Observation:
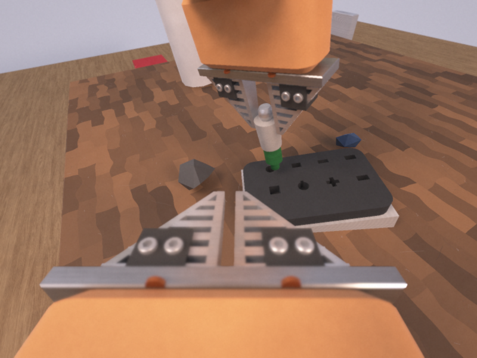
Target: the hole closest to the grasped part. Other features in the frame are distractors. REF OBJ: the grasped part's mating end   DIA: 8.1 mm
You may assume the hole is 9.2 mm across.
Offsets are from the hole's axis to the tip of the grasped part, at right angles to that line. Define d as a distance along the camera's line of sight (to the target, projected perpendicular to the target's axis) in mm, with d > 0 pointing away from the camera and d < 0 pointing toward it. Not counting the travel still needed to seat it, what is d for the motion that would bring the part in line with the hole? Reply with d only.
6.6

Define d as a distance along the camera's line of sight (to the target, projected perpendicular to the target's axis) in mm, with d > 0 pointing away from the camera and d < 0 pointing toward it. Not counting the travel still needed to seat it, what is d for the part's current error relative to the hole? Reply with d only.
-6.6

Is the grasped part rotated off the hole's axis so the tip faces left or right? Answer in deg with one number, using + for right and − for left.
5

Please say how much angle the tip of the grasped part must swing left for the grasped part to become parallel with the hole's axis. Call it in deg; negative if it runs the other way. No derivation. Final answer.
5

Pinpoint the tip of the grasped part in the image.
[275, 167]

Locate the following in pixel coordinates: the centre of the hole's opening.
[270, 169]

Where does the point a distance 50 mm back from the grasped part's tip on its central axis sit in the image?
[267, 122]

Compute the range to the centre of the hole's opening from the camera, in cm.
22.0 cm

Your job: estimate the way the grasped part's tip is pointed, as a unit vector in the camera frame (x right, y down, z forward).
[0.24, 0.65, 0.72]

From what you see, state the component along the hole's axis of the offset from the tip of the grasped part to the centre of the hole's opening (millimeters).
8.3 mm

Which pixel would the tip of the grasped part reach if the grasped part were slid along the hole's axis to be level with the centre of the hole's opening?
[275, 173]

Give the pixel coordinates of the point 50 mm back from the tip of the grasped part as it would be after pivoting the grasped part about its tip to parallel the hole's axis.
[273, 120]
